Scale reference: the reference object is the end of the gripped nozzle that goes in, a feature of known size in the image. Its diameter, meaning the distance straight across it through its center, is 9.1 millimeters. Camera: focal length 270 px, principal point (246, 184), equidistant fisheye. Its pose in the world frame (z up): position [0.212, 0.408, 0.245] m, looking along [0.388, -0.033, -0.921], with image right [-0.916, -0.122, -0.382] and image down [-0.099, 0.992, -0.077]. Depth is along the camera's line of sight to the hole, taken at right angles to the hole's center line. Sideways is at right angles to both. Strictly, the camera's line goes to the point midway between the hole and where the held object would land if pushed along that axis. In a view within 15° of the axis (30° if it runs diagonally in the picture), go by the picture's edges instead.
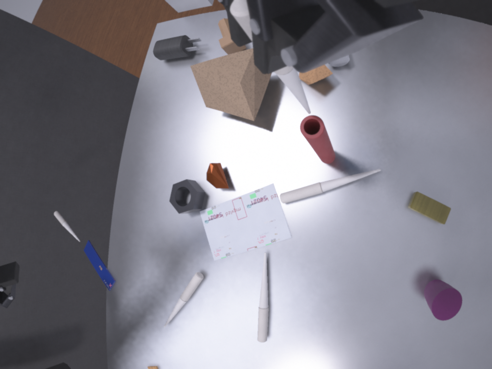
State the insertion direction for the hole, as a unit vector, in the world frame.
[0.00, 0.00, -1.00]

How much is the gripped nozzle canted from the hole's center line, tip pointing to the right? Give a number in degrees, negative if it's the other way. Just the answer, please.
0

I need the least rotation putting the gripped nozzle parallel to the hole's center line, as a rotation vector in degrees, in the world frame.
[-2, -1, 0]

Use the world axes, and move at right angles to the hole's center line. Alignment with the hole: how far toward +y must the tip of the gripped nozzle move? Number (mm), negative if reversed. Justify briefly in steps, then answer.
Move to the right ≈ -2.6 mm, along [-0.86, -0.51, 0.00]
Move further from the camera ≈ -8.0 mm, along [0.51, -0.86, 0.00]
y: -2.6 × -0.51 + -8.0 × -0.86 = 8.2 mm
Answer: 8.2

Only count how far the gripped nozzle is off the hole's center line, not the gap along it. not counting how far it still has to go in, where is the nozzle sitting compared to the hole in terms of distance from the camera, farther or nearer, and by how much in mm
farther, 8.0 mm

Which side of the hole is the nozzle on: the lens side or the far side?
the far side

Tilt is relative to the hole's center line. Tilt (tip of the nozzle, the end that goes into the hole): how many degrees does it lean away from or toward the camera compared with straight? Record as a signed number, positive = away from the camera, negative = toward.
-2°

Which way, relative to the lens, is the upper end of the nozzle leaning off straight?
Away from the lens

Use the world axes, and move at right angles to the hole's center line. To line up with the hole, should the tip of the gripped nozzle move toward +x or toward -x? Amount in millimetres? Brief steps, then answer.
Move to the right ≈ -2.6 mm, along [-0.86, -0.51, 0.00]
Move further from the camera ≈ -8.0 mm, along [0.51, -0.86, 0.00]
x: -2.6 × -0.86 + -8.0 × 0.51 = -1.8 mm
Answer: -x, 1.8 mm
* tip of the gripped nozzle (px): (309, 112)
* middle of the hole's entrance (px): (311, 126)
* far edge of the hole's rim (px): (308, 119)
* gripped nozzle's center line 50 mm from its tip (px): (286, 70)
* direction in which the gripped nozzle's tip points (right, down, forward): [0.40, 0.11, 0.91]
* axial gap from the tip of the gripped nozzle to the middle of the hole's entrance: 1.2 mm
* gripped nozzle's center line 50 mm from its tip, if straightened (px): (289, 74)
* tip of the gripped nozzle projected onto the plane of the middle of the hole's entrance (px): (309, 113)
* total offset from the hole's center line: 8.4 mm
